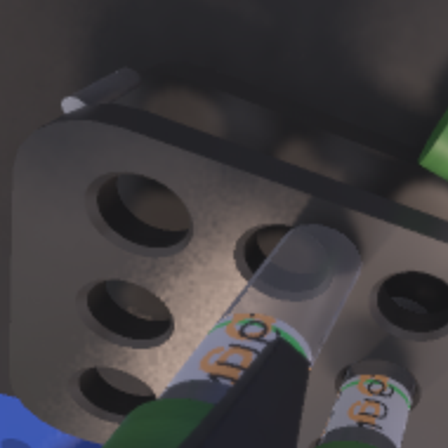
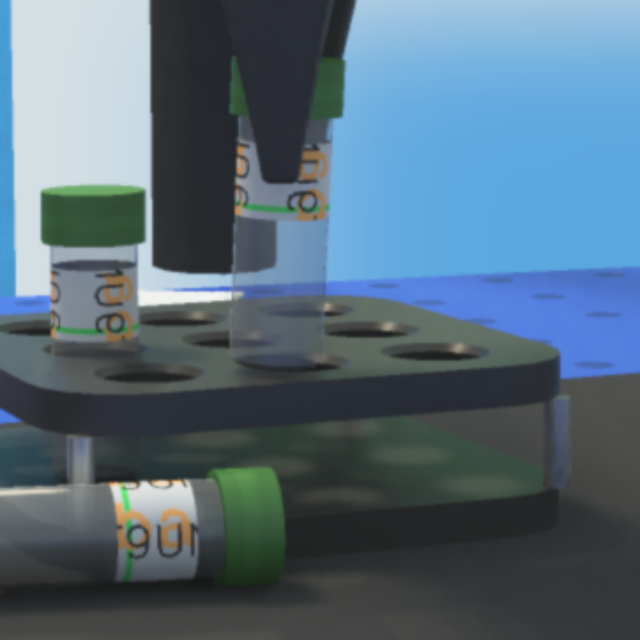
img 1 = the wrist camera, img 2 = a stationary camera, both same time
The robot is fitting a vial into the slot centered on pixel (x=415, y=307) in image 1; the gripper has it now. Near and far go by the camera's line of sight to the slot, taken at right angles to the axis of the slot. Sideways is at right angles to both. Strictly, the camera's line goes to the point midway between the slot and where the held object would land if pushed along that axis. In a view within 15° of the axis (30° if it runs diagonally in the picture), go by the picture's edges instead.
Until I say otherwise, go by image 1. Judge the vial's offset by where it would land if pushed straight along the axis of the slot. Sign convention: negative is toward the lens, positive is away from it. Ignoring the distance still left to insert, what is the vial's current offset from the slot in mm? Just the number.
-6.6
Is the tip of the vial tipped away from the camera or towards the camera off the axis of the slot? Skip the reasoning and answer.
Away
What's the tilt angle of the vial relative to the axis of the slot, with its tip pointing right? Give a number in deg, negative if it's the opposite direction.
2.2
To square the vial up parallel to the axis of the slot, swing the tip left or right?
Left
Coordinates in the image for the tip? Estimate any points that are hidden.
(321, 256)
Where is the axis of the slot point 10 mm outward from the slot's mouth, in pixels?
(406, 339)
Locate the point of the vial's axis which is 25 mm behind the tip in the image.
(269, 339)
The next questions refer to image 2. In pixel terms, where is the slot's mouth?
(149, 373)
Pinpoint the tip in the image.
(275, 362)
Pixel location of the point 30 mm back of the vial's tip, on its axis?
(282, 206)
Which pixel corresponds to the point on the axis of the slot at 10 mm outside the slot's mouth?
(149, 321)
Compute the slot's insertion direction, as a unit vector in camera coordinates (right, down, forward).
[0.02, 0.99, 0.13]
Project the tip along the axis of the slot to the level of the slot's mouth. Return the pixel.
(275, 370)
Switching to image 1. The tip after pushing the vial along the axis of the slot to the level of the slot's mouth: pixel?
(324, 252)
